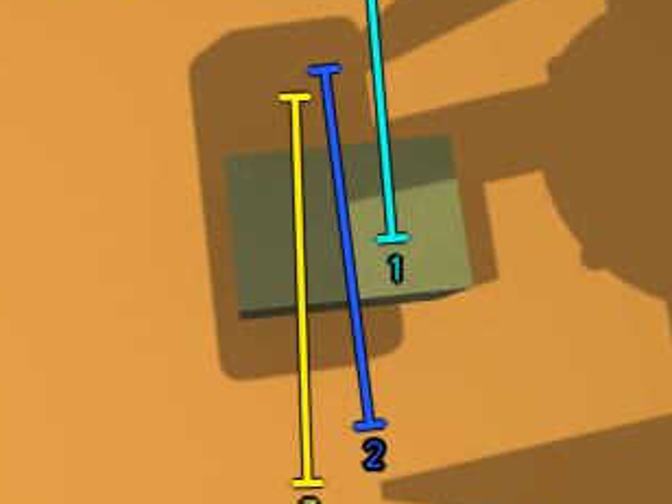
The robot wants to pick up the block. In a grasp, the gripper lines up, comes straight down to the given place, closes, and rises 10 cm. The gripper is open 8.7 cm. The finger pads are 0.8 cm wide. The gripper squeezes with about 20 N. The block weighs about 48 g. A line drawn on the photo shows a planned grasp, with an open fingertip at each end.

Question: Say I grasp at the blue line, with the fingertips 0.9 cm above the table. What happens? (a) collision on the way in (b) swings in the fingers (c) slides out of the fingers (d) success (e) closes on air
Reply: d
